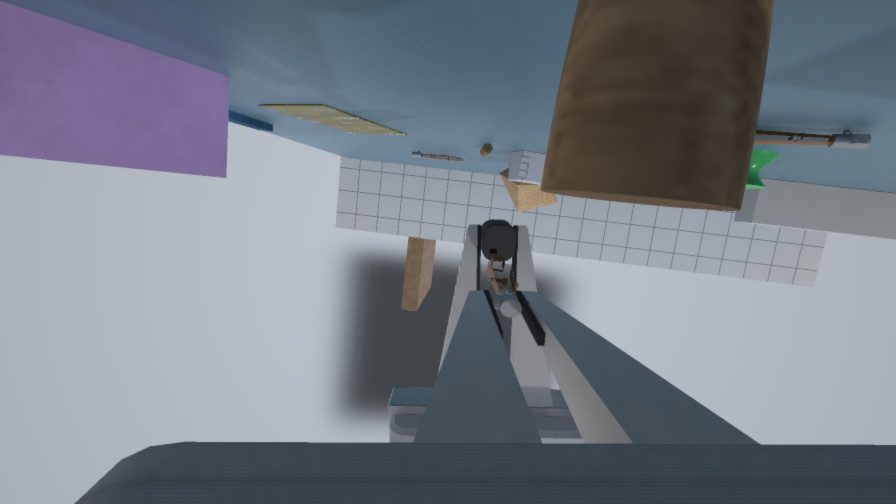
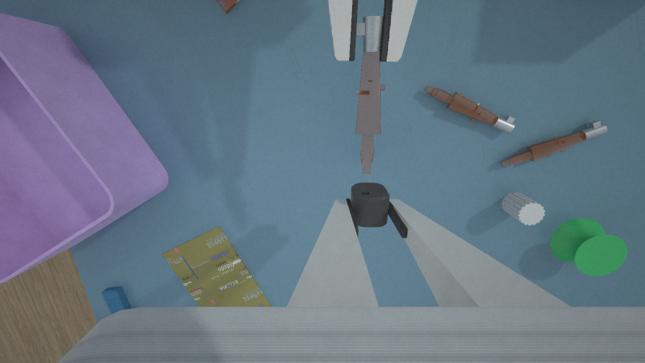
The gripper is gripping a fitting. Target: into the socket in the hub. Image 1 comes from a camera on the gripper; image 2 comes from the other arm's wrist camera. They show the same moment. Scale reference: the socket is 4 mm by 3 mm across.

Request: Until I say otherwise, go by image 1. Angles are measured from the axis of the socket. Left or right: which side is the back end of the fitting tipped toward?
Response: Left

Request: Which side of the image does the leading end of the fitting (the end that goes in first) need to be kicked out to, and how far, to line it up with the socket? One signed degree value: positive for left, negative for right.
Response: 2°

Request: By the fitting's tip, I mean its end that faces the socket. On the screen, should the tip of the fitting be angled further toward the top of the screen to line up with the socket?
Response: No

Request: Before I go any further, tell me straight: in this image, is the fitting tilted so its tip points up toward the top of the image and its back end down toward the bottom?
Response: Yes

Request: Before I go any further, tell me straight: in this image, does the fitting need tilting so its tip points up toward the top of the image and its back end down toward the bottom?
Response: No
